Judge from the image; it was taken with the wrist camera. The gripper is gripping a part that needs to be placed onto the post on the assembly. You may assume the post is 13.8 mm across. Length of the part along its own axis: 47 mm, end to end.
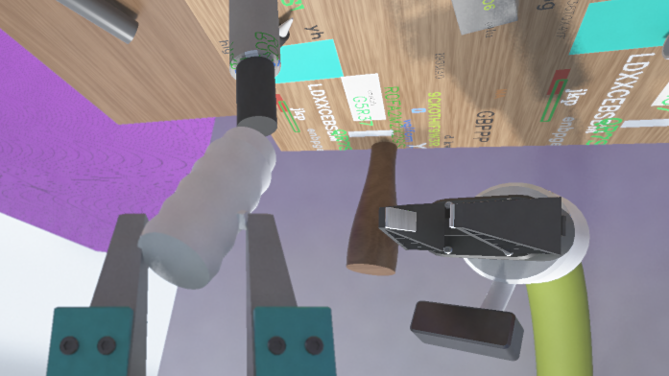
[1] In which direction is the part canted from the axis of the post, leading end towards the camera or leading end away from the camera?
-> away
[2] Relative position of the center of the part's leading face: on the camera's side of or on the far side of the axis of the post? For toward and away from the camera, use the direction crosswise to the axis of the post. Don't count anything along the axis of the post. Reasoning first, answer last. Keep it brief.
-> Leading end at x=248, y=152, post at x=257, y=127
Gap along the axis ≈ 14.3 mm
Pushed straight on, it lands at x=247, y=112
Its miss has a component of 15.8 px towards the camera
Scale that way ≈ 1.68 px/mm
Offset = 15.8 / 1.68 = 9.4 mm
So: camera's side
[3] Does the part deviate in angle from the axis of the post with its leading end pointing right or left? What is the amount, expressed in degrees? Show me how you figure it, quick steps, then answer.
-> Leading end at x=248, y=152
30 mm back along its center line: x=204, y=215
If it were straight, that would be at x=250, y=245
The difference has a component of 42.5 px left
At about 3.6 px/mm, that's 42.5 / 3.6 = 11.8 mm
Its tail end leans asin(11.8 / 30) = 23° that way, so its leading end points right
So: right, 23 degrees
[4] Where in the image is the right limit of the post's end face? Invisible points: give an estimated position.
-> x=277, y=126
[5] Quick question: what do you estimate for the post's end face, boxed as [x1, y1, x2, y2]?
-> [236, 116, 277, 138]
